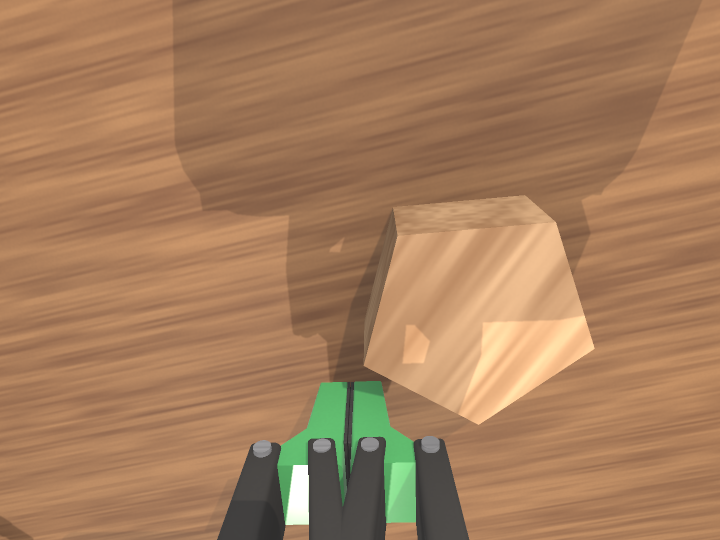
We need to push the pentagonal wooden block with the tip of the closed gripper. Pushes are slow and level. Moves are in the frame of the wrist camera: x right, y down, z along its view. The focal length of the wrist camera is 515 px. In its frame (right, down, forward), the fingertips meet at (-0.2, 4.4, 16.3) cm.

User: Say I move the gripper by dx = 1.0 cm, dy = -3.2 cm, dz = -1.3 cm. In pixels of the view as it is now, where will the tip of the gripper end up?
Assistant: (385, 309)

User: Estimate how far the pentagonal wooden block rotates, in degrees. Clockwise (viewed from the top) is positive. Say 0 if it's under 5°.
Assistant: 28
